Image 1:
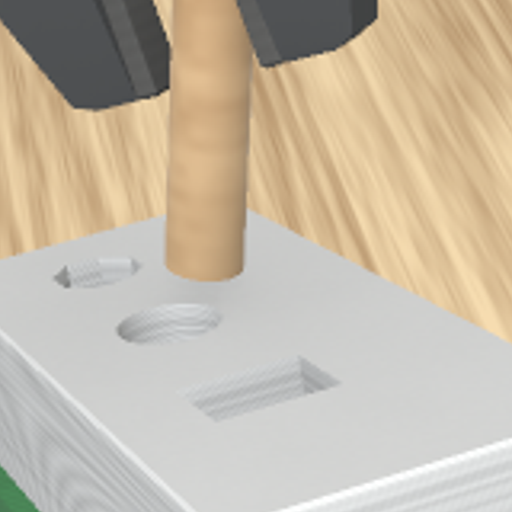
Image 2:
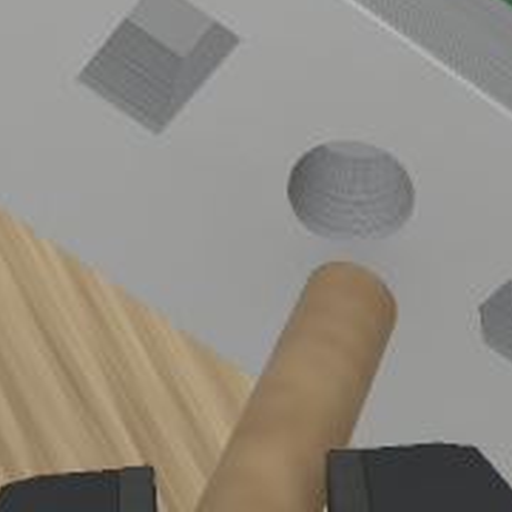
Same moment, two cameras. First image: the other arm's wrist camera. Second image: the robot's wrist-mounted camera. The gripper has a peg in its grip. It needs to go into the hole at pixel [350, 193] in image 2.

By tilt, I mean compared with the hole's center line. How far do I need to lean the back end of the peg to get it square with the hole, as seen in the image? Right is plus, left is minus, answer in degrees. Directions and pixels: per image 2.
13°
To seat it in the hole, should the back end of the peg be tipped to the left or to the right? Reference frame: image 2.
right
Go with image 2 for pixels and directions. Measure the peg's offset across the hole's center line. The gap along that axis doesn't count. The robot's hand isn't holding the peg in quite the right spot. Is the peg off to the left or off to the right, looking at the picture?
It's off to the right.
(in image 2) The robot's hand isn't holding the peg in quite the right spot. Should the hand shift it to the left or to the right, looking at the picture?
It should shift it to the left.
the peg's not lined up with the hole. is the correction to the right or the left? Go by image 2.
to the left
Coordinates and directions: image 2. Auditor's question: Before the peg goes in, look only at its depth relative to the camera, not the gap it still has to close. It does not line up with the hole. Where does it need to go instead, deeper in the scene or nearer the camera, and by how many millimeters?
Nearer the camera, 8.4 mm
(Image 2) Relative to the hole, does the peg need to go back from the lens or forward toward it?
Forward toward the lens, 8.4 mm.
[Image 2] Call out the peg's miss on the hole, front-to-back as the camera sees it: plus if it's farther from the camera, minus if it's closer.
+8.4 mm
